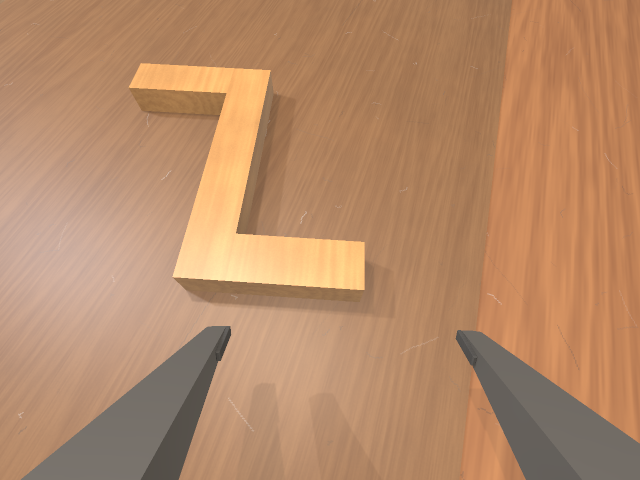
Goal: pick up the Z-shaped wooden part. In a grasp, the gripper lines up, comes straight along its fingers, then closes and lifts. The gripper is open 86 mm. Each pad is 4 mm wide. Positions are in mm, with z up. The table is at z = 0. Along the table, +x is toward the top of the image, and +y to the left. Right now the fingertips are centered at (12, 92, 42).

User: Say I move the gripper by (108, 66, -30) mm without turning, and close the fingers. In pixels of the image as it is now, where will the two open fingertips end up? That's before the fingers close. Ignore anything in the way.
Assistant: (156, 162) and (297, 164)

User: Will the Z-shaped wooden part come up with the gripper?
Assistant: Yes.

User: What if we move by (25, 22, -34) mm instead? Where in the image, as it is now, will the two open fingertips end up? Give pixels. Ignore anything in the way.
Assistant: (208, 295) and (377, 298)

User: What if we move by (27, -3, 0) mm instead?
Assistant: (247, 264) and (451, 267)

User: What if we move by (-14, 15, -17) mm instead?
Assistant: (199, 374) and (410, 378)

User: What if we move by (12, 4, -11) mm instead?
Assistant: (231, 307) and (432, 311)
